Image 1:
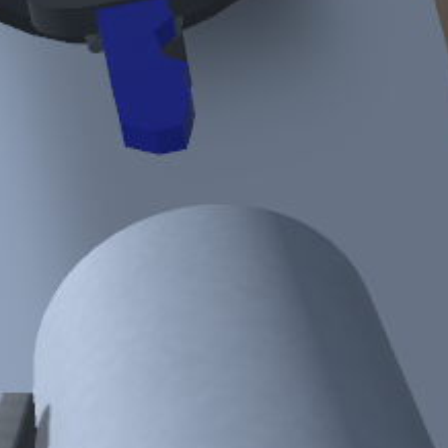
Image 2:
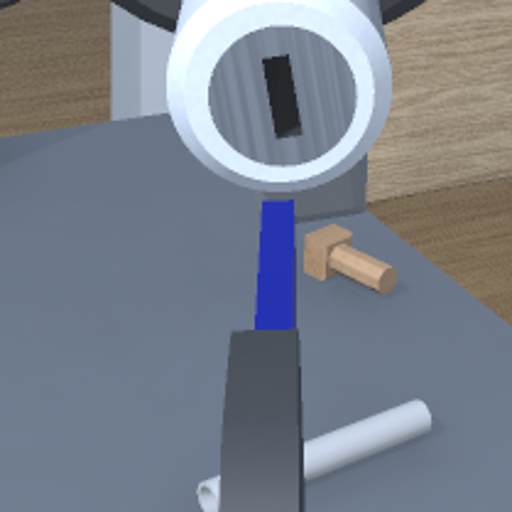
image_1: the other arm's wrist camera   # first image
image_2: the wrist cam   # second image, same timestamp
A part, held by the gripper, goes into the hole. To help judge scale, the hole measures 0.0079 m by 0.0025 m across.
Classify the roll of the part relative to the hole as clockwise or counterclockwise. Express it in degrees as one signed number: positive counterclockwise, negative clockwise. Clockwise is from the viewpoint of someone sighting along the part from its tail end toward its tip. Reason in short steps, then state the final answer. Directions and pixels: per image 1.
Across its tip, its midline runs from [157, 143] to [184, 137]
Matched to the hole, that would run from [157, 141] to [184, 139]
So it's rolled about 8° clockwise
=> -8

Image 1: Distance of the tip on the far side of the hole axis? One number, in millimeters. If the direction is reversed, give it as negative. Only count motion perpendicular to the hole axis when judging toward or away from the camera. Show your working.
Image 1: tip at [170, 140], hole at [212, 344]
Image 2: tip at [280, 234], hole at [282, 97]
Let g be the gap along the axis, d the offset away from image 1's camera, and s the offset to the right in image 1
s ≈ 0.0 mm
In image 1 it looks 16.8 mm out along the axis: 0.57 g - 0.82 d = 16.8
In image 2 it looks 0.0 mm across the axis (right is positive): 1.0 d + 0.03 s = 0.0
Solving: g = 29.5 mm, d = 0.0 mm
=> 0.0

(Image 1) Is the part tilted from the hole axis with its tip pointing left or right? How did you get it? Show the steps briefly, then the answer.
Tip at [170, 140]
30 mm back along its center line: [135, 19]
If it were straight, that would be at [146, 17]
The difference has a component of 11.1 px left
At about 9.65 px/mm, that's 11.1 / 9.65 = 1.2 mm
Its tail end leans asin(1.2 / 30) = 2° that way, so its tip points right
=> Right

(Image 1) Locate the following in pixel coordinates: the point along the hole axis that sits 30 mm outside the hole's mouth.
[170, 138]

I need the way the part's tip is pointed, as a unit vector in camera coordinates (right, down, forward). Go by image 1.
[0.20, 0.32, -0.93]

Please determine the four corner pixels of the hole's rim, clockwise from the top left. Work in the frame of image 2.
[261, 58], [288, 54], [303, 134], [276, 139]

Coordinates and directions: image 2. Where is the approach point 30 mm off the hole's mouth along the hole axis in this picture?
[280, 236]

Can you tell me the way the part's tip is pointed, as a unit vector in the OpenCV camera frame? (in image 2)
[0.00, -0.28, 0.96]

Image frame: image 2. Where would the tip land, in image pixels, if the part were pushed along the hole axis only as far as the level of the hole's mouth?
[282, 97]

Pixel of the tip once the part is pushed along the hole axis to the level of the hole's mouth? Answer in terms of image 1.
[212, 343]

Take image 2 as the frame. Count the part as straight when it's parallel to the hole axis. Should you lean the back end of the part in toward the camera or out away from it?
away
